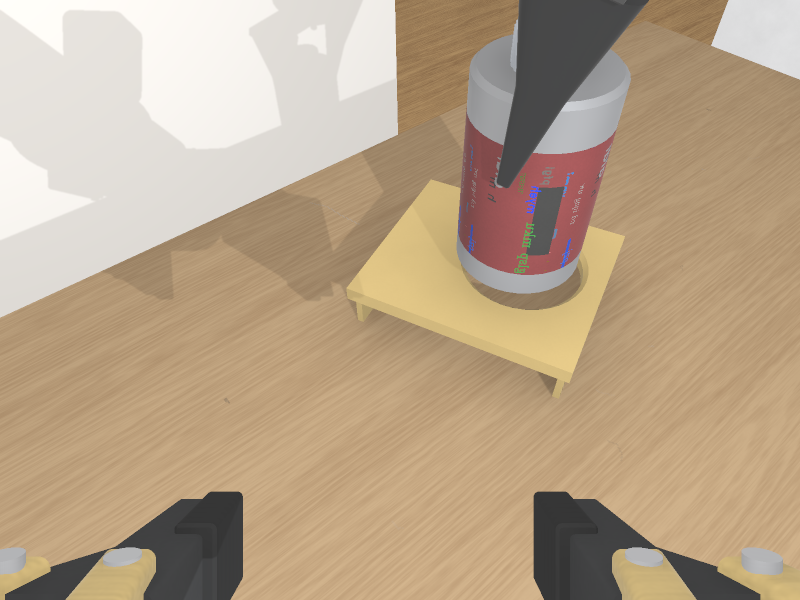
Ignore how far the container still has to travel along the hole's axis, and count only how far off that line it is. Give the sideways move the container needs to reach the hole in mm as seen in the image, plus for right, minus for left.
+4 mm

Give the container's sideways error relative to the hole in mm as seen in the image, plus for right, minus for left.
-4 mm

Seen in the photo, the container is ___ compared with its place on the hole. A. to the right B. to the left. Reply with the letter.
B

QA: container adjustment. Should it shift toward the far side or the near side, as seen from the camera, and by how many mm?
Far side, 6 mm
